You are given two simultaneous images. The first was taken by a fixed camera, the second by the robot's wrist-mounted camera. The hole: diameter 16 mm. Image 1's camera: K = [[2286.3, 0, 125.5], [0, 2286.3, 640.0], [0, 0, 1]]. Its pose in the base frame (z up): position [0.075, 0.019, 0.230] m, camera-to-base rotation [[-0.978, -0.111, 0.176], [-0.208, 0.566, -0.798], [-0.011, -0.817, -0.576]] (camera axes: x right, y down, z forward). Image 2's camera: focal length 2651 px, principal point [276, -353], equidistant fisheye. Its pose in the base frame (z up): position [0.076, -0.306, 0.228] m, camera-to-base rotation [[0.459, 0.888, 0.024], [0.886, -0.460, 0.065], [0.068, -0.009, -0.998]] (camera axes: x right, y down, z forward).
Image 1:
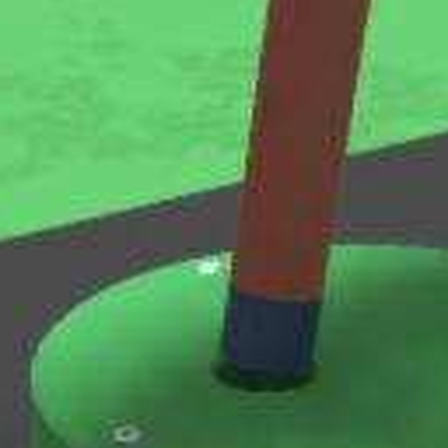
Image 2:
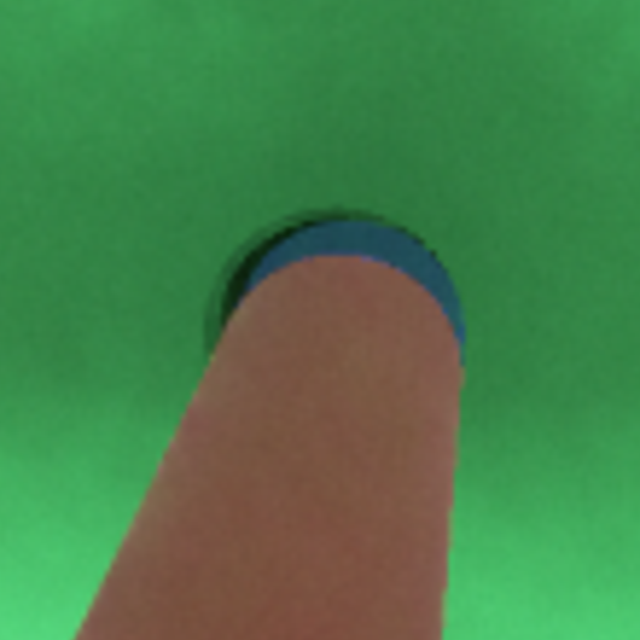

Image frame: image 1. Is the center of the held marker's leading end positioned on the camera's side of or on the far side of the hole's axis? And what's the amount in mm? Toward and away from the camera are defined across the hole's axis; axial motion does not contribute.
1.6 mm to the camera's side
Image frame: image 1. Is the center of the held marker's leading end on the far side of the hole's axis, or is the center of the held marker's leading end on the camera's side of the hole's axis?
Camera's side
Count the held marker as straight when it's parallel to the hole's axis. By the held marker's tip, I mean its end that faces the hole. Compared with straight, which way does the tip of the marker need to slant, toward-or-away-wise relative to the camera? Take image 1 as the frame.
Away from the camera
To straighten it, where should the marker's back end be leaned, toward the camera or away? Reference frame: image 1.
It should be leaned toward the camera.
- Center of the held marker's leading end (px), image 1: [265, 360]
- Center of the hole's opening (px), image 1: [264, 369]
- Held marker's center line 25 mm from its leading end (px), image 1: [287, 214]
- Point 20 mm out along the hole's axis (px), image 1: [268, 255]
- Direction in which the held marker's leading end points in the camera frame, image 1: [-0.11, 0.87, 0.49]
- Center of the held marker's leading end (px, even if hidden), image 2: [351, 328]
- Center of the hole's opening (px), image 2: [333, 332]
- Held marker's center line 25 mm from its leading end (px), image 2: [327, 418]
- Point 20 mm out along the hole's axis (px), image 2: [339, 421]
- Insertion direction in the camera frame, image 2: [0.00, -0.03, 1.00]
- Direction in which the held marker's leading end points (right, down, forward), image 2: [0.08, 0.04, 1.00]
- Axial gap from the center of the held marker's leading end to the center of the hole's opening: 2.4 mm
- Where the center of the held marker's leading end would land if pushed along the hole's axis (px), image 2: [350, 318]
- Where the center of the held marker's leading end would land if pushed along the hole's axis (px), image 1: [264, 373]
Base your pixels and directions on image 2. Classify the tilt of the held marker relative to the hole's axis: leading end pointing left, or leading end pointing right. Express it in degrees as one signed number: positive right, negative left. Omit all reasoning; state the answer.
4.5
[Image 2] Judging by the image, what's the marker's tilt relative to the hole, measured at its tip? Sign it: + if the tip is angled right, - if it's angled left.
4.5°
